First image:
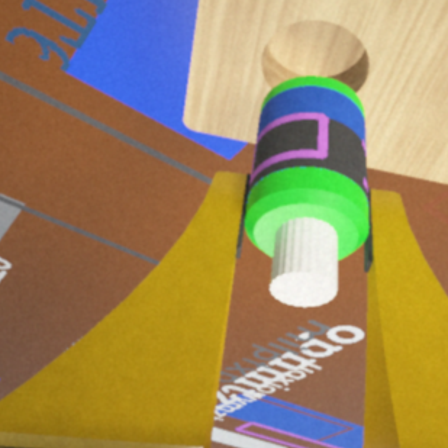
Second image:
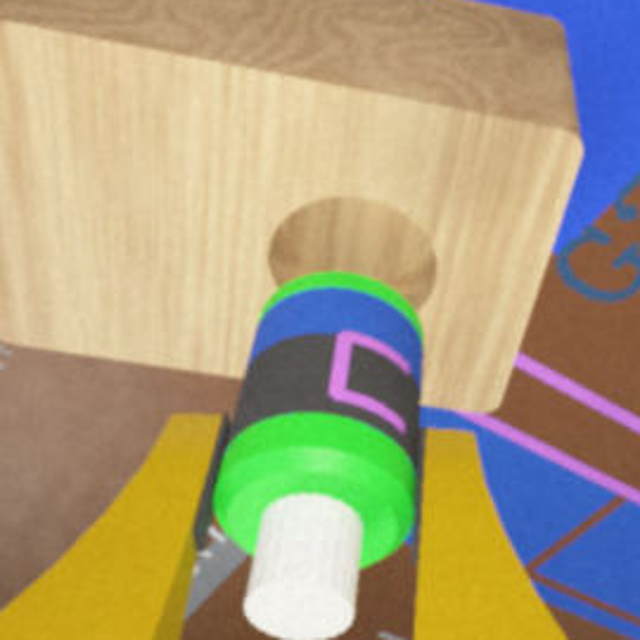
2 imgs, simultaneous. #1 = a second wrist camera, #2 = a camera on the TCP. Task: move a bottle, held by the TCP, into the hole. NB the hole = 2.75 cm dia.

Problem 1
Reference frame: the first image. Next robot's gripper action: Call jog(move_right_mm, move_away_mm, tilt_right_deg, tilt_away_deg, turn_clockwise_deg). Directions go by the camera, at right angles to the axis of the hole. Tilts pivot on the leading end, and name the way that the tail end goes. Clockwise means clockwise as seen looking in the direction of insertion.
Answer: jog(0.0, -0.8, 0, 0, 0)
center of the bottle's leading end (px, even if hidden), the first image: (312, 111)
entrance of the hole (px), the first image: (315, 66)
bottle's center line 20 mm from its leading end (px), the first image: (309, 174)
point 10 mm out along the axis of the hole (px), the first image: (313, 92)
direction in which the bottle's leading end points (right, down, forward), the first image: [0.03, -0.76, 0.65]
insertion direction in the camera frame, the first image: [0.03, -0.76, 0.65]
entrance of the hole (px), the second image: (353, 267)
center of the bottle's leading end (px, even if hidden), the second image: (343, 328)
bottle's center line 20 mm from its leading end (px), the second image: (327, 426)
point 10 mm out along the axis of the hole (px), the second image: (347, 306)
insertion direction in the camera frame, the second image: [0.00, -0.68, 0.73]
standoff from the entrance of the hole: 15.8 mm
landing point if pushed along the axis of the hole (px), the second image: (353, 263)
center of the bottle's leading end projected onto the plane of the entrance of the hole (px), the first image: (314, 69)
